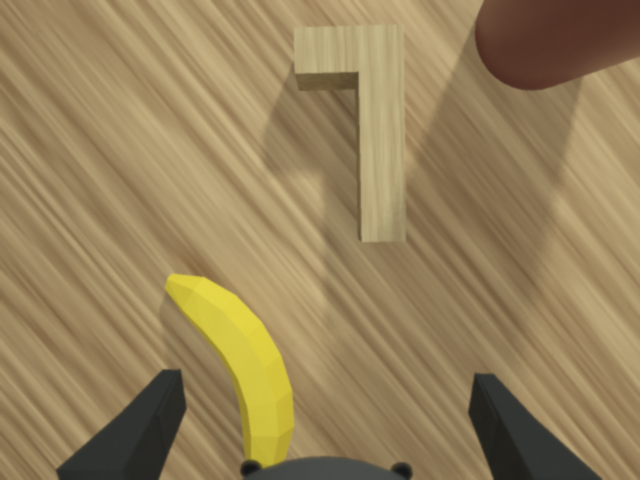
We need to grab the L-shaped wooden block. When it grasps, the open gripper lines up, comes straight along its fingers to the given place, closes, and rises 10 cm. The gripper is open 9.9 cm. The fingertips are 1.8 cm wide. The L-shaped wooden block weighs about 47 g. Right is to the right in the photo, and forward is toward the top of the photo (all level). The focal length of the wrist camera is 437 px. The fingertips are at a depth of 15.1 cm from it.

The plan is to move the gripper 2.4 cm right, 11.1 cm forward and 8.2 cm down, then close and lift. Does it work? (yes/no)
yes

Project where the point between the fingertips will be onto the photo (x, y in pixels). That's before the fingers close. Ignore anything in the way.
(374, 119)

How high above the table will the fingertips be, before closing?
0.7 cm

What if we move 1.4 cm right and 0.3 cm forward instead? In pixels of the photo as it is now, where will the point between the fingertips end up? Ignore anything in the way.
(367, 382)

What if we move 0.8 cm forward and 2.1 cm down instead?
(326, 349)
